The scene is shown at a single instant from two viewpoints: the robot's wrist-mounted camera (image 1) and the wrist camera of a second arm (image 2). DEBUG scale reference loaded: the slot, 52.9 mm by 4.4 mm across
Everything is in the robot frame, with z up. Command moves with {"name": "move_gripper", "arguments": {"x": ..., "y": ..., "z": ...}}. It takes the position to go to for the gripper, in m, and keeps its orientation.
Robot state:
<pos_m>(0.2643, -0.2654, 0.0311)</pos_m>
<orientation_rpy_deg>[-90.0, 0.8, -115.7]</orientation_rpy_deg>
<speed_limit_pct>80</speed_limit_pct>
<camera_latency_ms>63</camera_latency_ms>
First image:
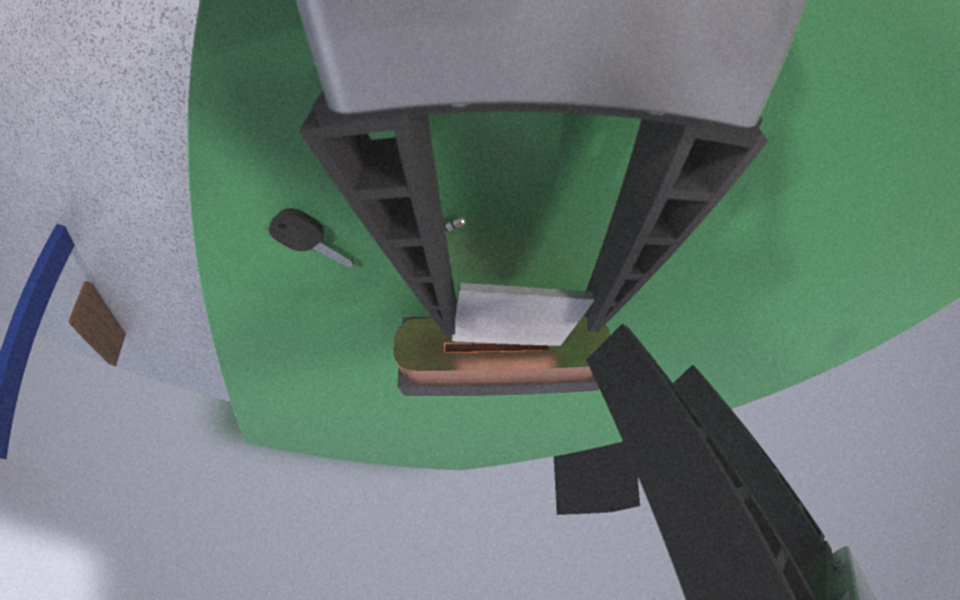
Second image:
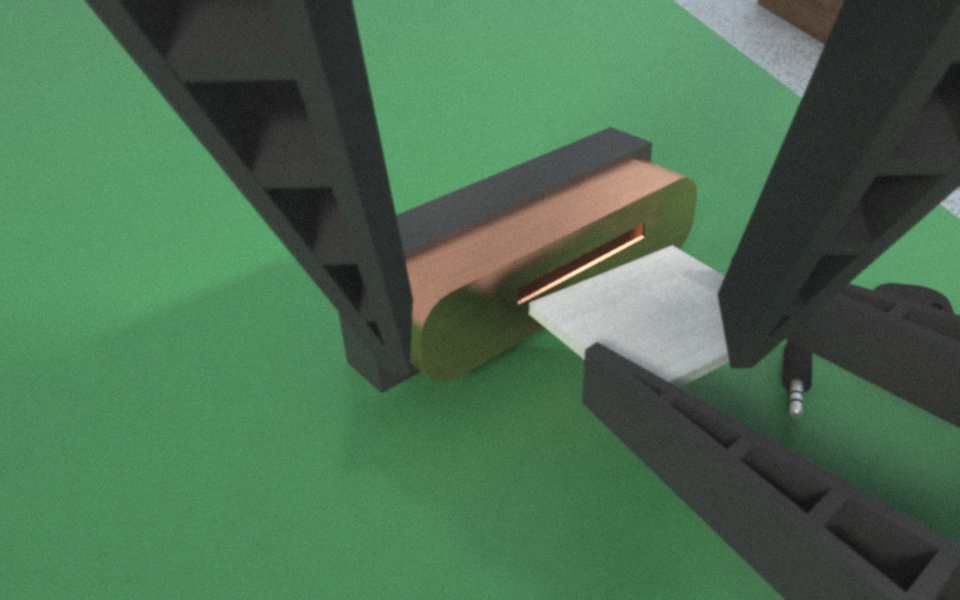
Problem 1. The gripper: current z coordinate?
0.0311 m
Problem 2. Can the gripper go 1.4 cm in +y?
{"name": "move_gripper", "arguments": {"x": 0.2643, "y": -0.2514, "z": 0.0311}}
